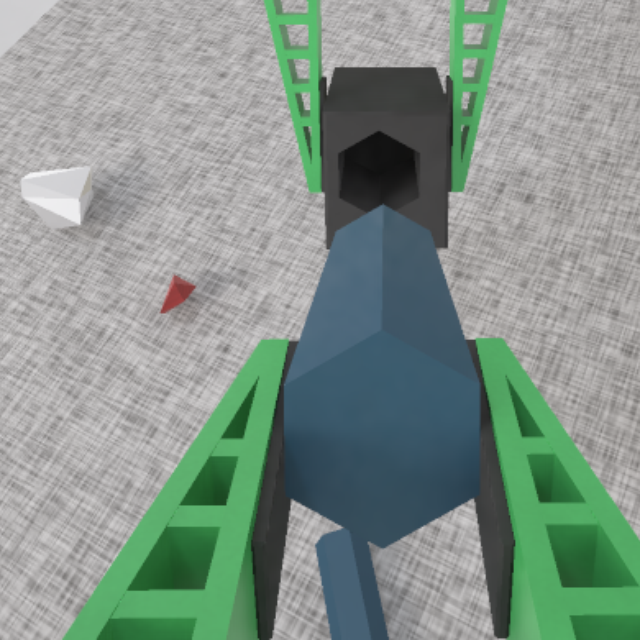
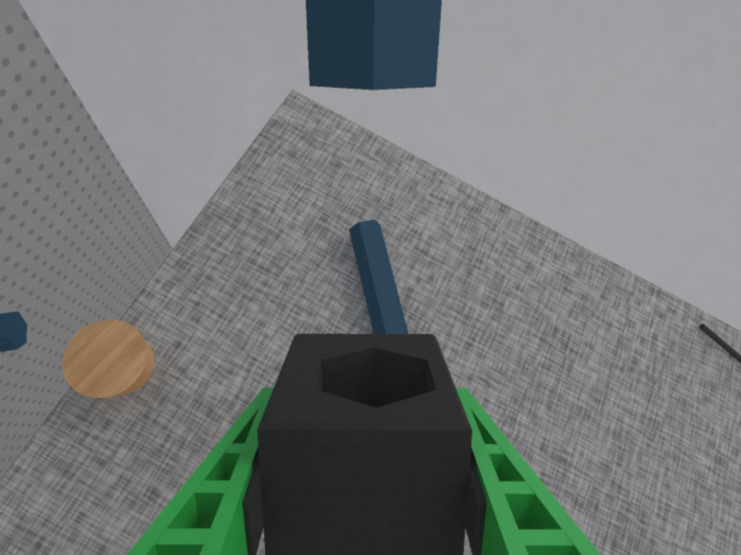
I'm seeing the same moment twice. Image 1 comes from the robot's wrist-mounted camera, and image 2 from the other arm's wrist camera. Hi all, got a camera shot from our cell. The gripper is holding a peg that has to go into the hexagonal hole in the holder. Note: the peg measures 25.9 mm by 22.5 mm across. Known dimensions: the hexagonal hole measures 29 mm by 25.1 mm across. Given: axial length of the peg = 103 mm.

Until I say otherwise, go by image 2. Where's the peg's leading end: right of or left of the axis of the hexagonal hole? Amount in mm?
Left, 1 mm
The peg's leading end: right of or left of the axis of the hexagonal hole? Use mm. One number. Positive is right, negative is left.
-1
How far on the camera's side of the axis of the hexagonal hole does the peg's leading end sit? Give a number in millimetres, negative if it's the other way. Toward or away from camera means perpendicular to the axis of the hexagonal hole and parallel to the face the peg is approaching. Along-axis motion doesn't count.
-1
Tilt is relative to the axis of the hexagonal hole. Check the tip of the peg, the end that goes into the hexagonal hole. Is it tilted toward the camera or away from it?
Away from it
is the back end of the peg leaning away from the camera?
no
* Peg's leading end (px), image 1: (383, 257)
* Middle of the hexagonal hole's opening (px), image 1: (379, 175)
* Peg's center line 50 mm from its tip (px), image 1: (382, 314)
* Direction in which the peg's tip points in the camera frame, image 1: [0.00, -0.07, 1.00]
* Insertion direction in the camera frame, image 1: [0.00, -0.29, 0.96]
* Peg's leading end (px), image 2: (372, 83)
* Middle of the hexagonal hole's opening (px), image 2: (375, 373)
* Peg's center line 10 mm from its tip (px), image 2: (372, 23)
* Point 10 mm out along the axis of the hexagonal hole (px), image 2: (375, 331)
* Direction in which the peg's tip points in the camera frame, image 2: [-0.01, 0.89, 0.46]
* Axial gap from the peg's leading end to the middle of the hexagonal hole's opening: 60 mm
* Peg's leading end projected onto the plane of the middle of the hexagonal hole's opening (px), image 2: (370, 372)
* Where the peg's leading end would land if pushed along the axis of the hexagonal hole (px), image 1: (382, 177)
